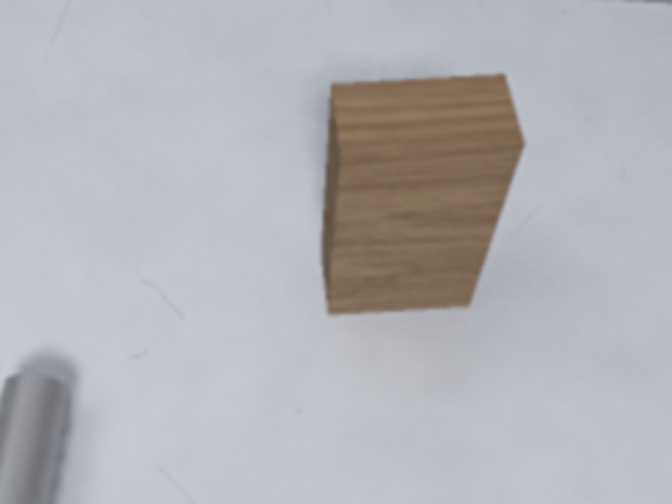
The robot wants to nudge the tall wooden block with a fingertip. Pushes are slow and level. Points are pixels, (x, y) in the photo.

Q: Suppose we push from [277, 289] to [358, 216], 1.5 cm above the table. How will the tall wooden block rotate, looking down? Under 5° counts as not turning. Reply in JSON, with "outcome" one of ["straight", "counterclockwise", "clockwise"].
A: {"outcome": "clockwise"}
